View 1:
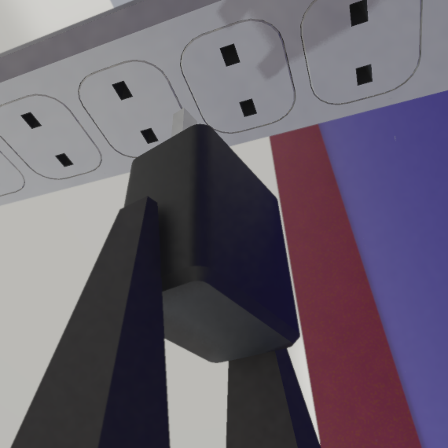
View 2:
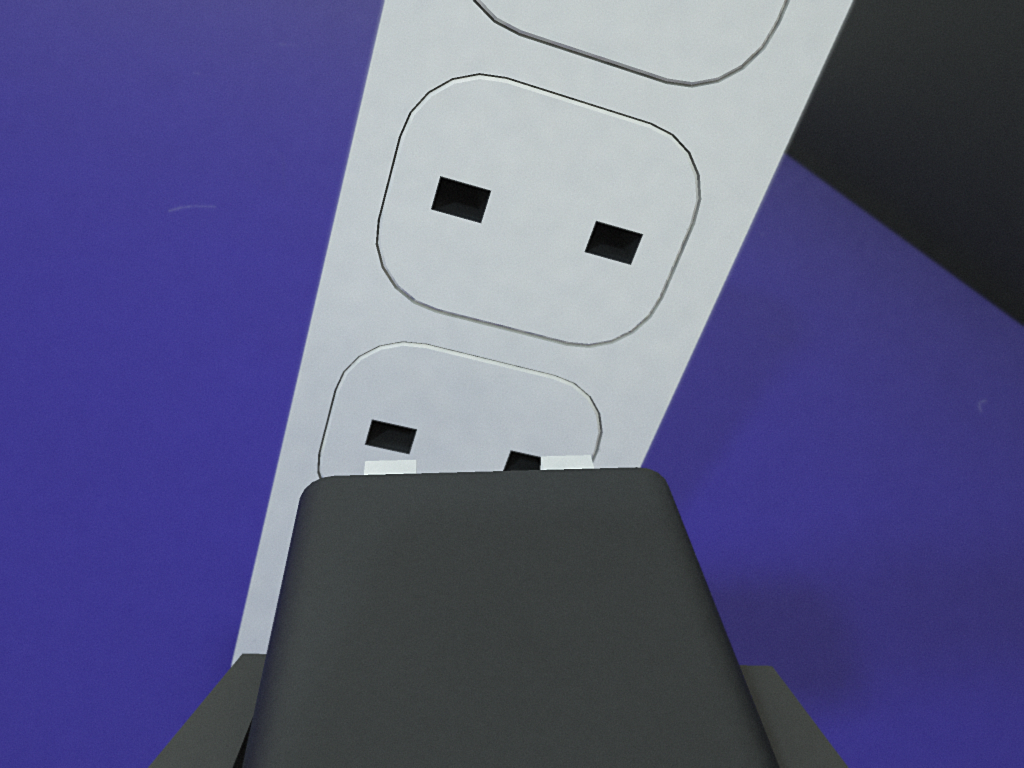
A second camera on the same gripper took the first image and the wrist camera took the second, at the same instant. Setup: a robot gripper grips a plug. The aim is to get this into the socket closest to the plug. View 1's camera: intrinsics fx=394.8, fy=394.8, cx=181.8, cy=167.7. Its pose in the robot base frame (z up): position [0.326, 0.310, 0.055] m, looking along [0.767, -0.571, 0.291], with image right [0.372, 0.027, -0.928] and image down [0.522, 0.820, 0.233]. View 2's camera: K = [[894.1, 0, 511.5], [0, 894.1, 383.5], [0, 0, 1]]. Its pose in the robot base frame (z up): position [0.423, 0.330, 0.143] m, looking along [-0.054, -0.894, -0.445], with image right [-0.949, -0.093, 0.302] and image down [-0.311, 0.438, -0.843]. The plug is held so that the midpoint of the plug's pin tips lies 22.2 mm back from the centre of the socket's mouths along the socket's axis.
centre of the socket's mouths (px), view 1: x=239, y=83
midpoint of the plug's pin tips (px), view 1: x=207, y=139
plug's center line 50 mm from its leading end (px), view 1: x=208, y=290
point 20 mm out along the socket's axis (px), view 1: x=243, y=120
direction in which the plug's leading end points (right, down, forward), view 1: [0.04, -0.71, 0.70]
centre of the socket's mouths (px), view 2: x=460, y=452
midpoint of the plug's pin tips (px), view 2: x=478, y=468
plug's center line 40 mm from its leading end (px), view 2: x=499, y=727
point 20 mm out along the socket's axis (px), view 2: x=464, y=533
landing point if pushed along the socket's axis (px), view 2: x=471, y=383
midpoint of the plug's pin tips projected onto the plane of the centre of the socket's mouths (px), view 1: x=207, y=97
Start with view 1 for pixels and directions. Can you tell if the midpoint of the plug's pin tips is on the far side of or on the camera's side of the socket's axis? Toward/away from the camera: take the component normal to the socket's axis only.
far side
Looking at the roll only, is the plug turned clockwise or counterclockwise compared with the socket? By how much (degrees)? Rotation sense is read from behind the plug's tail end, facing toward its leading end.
counterclockwise, 16 deg
